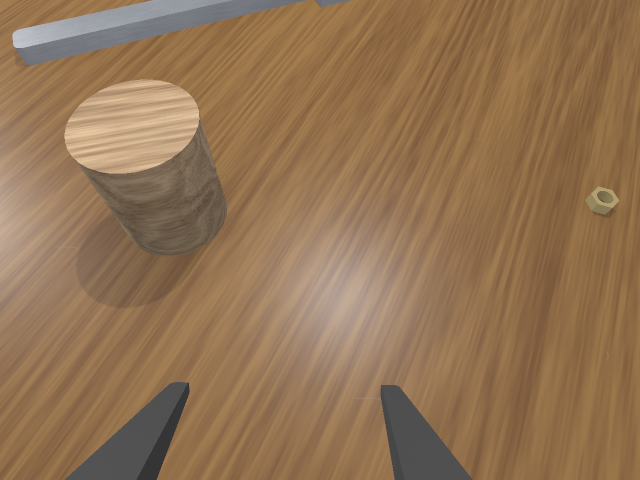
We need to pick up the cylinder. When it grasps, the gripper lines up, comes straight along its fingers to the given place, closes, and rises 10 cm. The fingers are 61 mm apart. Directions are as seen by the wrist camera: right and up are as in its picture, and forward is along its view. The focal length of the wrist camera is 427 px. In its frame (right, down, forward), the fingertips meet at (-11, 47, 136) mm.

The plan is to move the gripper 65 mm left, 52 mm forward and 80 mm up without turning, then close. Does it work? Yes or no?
Yes

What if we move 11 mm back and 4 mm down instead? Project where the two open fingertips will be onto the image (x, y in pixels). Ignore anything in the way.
(176, 414) and (385, 416)

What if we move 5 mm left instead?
(173, 386) and (365, 389)

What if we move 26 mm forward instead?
(210, 362) and (370, 365)

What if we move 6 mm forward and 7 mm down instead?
(194, 400) and (378, 403)

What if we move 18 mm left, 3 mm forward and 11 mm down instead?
(136, 418) and (324, 420)

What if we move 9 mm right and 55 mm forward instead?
(247, 344) and (384, 346)
